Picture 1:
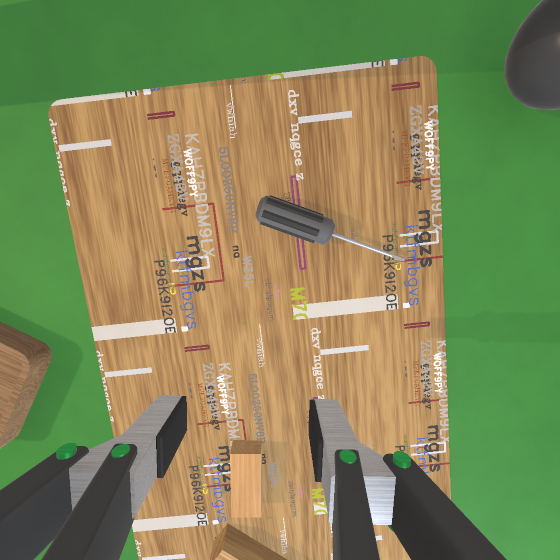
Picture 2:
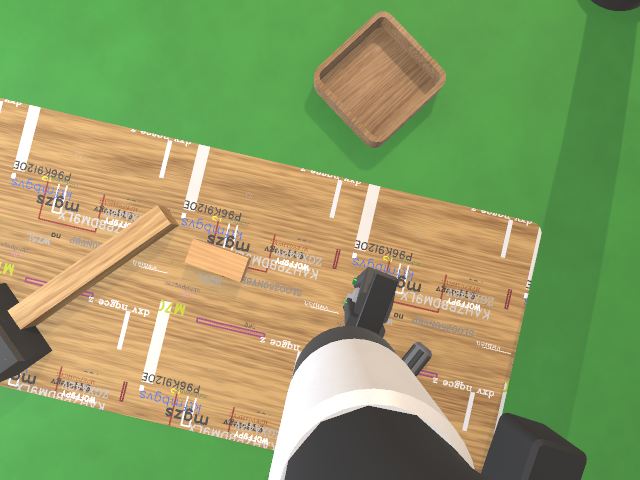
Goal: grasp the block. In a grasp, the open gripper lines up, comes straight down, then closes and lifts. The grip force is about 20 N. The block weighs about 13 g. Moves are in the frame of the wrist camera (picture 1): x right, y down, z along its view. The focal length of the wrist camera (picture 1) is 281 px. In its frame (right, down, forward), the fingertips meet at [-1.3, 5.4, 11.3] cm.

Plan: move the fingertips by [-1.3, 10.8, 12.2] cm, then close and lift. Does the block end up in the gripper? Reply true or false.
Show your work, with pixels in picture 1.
Open fingertips: [219, 472] and [278, 474]
Their height above the table: 0.7 cm
Way in: clear.
The fingers overlap it by 0.9 cm from their tips.
Width at the pads: 2.4 cm
Once gripped, the pads press on it head-on.
Weight: about 13 g
Center of mass: [247, 478], 0.4 cm horizontally from the middle of where it's gripped
The pads can hold that.
Answer: true

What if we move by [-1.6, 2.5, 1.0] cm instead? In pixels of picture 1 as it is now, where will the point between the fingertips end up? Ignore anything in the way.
[213, 461]

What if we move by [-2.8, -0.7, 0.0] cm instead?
[178, 397]

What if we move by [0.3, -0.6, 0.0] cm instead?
[256, 398]

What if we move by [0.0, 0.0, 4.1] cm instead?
[257, 378]

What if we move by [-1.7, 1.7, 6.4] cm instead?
[232, 392]

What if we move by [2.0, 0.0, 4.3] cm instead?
[293, 377]

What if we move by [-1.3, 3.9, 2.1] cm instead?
[226, 475]

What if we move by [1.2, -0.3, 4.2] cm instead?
[278, 371]
